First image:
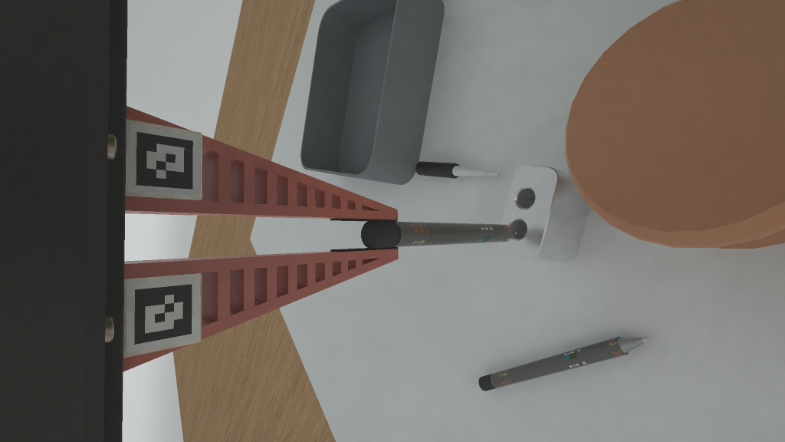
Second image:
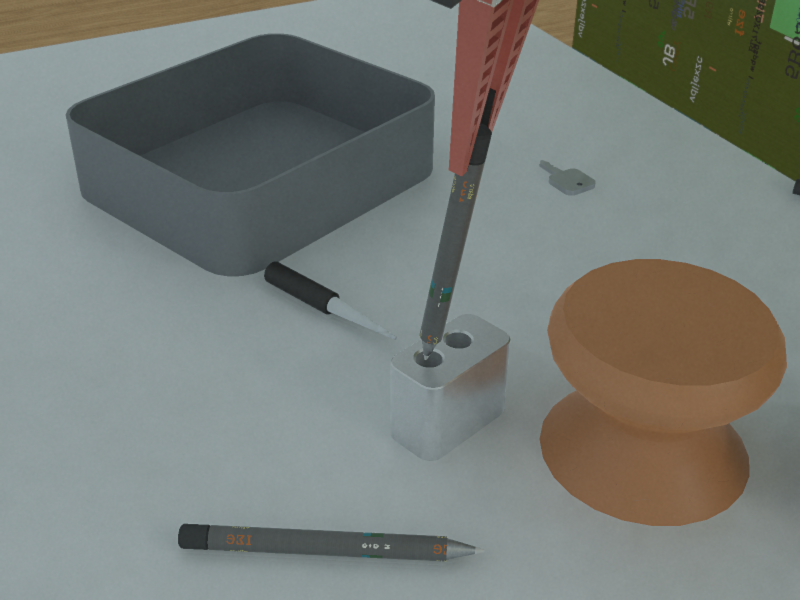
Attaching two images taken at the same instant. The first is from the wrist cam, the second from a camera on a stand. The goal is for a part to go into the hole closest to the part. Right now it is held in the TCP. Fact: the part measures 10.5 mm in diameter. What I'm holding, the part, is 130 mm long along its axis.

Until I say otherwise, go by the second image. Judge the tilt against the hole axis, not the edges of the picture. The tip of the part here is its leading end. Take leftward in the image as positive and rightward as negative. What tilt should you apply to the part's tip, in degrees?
-8°
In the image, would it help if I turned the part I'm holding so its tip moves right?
Yes
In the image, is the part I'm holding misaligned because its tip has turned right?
No
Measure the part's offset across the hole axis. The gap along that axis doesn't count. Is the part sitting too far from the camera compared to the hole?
No
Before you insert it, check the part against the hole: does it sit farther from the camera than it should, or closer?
Closer
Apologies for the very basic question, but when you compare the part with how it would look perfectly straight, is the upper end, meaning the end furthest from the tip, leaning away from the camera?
No
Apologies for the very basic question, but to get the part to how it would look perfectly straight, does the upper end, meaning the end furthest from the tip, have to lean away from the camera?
Yes
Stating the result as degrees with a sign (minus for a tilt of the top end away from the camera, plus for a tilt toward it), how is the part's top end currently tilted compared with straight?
+9°
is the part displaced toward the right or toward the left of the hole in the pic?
toward the left
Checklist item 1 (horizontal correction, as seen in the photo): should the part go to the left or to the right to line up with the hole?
Right
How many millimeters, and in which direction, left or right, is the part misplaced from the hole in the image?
1.6 mm, left
